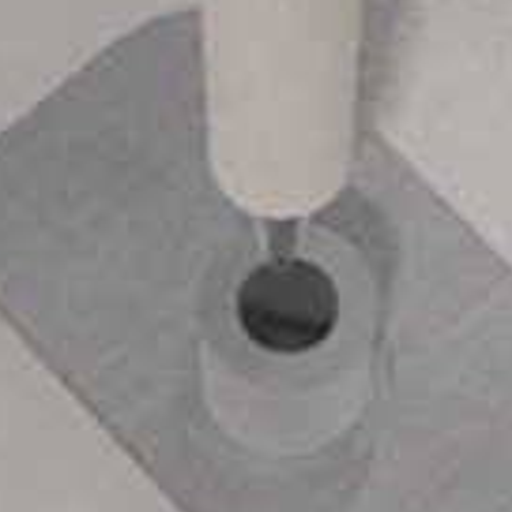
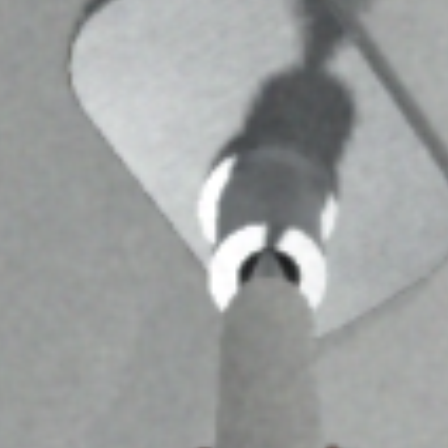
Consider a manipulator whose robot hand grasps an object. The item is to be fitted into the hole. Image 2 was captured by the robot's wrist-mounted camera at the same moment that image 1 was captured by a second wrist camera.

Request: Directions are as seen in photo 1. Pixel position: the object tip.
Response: (280, 266)
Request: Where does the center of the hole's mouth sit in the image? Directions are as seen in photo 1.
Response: (288, 305)
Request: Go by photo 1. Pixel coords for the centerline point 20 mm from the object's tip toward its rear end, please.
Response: (280, 154)
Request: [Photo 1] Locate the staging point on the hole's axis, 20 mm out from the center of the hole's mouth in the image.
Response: (292, 219)
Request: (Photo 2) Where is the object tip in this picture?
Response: (267, 254)
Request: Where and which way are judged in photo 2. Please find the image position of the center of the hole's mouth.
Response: (268, 277)
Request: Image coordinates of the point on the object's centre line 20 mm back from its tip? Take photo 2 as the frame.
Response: (268, 319)
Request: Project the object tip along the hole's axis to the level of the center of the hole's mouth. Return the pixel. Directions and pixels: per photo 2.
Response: (267, 253)
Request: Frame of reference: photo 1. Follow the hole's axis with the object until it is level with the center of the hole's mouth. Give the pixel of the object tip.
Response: (280, 267)
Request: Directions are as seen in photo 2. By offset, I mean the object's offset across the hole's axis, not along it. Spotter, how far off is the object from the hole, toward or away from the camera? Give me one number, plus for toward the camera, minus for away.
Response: +3.4 mm
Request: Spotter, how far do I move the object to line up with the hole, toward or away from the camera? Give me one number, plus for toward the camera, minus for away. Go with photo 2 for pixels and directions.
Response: -3.4 mm
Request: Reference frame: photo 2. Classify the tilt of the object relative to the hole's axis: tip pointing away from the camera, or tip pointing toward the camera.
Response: away
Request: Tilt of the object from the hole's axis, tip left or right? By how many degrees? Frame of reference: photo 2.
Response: left, 0.1°
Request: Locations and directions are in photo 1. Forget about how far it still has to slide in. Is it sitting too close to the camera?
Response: No
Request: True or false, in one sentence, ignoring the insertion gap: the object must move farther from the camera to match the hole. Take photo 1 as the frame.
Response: False, it must not move farther from the camera.
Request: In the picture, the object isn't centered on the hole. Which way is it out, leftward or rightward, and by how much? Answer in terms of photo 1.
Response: Leftward, 0.7 mm
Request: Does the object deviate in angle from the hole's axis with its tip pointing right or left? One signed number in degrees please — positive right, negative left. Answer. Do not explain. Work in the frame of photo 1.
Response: 0.9
